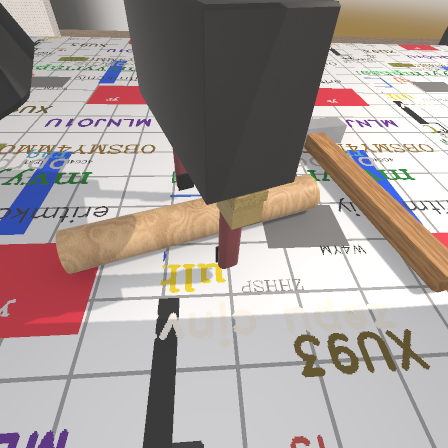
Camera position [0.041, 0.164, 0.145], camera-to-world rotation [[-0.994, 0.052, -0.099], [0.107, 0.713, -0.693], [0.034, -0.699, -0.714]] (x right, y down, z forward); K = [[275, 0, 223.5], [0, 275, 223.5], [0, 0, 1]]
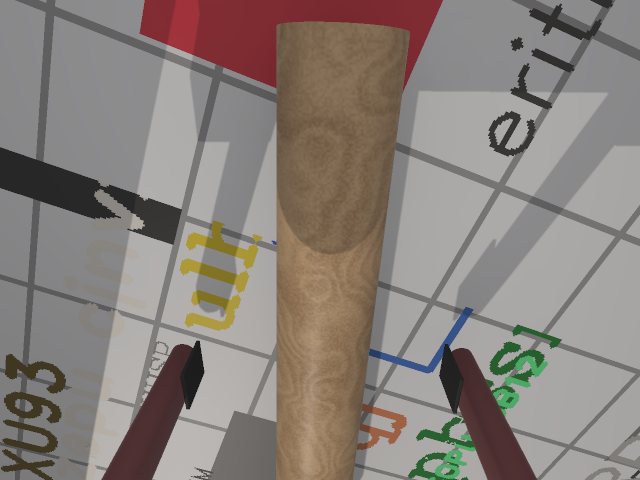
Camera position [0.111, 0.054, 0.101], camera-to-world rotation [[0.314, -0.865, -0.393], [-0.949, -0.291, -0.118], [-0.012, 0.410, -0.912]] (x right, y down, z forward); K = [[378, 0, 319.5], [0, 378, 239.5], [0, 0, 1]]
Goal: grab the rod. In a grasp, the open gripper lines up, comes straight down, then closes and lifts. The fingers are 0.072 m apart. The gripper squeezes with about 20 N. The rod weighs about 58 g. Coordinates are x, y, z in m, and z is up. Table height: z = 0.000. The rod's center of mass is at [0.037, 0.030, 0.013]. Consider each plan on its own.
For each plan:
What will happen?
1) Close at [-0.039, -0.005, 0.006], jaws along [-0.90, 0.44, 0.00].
It slips out as the fingers close.
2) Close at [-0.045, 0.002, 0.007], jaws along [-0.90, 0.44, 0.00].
A finger catches its edge, and pushes it aside.
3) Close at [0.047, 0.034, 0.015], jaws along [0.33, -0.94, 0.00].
It's held firmly, and lifts cleanly.
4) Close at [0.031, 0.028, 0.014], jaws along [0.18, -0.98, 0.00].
It's held firmly, and lifts cleanly.
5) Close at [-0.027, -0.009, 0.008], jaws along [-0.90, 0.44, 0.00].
A finger catches its edge, and pushes it aside.
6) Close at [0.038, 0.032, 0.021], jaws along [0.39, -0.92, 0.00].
It slips out of the fingers as they lift.
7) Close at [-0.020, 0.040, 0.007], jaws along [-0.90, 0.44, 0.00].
A finger hits the rod on the way in.
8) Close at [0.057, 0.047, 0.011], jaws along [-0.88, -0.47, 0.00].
A finger hits the rod on the way in.
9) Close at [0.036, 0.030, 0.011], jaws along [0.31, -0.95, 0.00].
It's held firmly, and lifts cleanly.
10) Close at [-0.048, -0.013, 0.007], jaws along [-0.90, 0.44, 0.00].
A finger hits the hammer on the way in.
